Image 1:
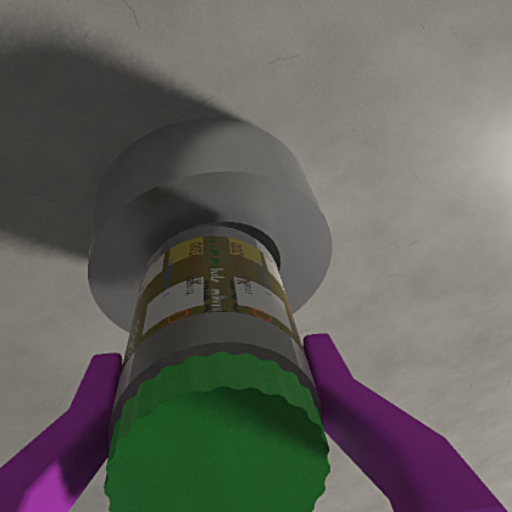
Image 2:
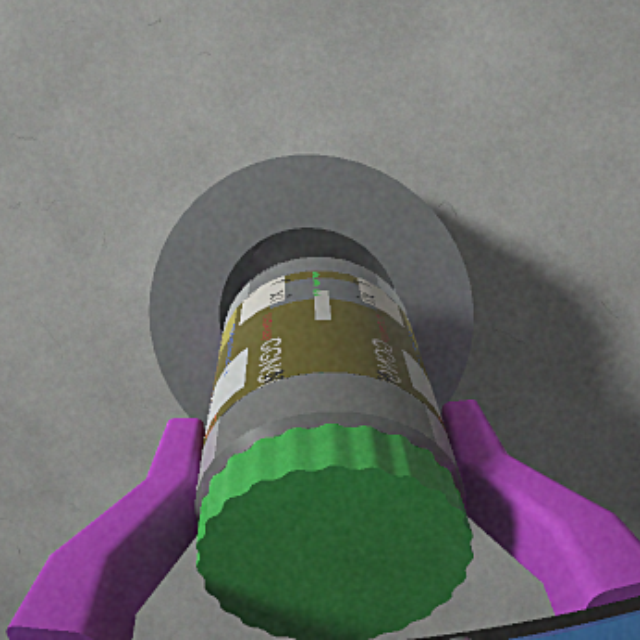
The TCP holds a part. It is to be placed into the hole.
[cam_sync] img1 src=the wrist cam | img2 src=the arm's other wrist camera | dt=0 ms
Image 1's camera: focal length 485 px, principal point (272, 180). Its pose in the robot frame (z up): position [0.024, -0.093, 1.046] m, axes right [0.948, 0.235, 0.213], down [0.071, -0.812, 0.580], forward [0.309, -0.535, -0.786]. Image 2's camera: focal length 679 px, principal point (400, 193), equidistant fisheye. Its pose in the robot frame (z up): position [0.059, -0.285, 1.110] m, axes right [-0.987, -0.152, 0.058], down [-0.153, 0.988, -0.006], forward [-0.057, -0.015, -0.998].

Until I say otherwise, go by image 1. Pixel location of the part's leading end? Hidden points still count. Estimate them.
(211, 287)
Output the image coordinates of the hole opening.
(216, 272)
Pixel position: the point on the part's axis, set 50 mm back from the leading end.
(215, 368)
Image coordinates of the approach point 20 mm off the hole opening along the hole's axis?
(222, 308)
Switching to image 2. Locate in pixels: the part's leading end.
(317, 340)
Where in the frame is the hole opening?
(308, 318)
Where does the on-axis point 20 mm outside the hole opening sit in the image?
(303, 330)
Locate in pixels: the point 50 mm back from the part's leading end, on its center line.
(324, 443)
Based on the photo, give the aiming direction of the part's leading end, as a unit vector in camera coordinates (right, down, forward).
[-0.14, -0.30, 0.94]
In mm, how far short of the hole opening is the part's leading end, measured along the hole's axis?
12.2 mm
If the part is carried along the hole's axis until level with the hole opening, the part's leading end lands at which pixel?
(319, 332)
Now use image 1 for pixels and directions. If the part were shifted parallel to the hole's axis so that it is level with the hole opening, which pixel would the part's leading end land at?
(208, 266)
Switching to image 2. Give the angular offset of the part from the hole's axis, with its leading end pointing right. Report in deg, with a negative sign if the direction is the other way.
-5
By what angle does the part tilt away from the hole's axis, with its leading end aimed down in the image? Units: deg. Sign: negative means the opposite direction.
-18
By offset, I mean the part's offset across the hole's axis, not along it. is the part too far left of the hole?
no
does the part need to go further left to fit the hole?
yes
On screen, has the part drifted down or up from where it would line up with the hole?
Down
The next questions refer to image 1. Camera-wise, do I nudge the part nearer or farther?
farther
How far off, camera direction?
4.8 mm too close to the camera.
